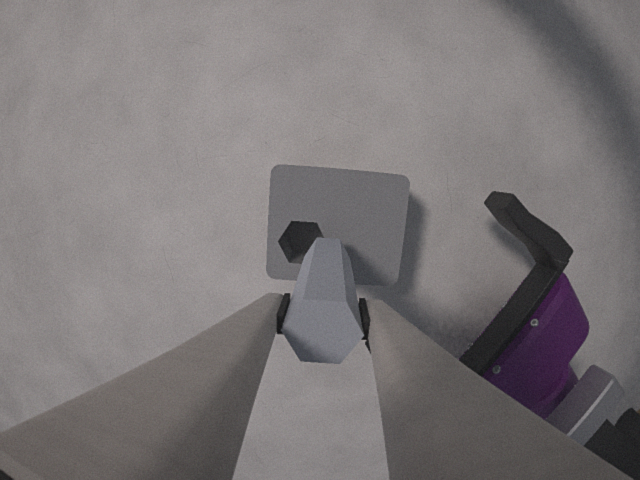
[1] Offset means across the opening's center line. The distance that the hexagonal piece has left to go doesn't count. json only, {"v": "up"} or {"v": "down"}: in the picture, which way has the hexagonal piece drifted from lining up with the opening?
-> {"v": "down"}

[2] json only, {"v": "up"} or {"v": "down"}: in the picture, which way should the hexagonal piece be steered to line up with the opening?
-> {"v": "up"}

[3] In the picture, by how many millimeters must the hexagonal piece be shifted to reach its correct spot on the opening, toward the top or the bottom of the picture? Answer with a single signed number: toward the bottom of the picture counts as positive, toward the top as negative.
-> -4.7 mm

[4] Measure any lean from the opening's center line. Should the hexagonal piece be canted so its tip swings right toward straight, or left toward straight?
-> Left

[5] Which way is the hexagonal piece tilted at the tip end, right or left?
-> Right

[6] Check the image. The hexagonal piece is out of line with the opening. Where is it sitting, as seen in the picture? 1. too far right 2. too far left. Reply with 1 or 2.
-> 1

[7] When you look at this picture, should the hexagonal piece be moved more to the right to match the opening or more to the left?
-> left

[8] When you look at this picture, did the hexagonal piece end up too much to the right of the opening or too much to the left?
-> right
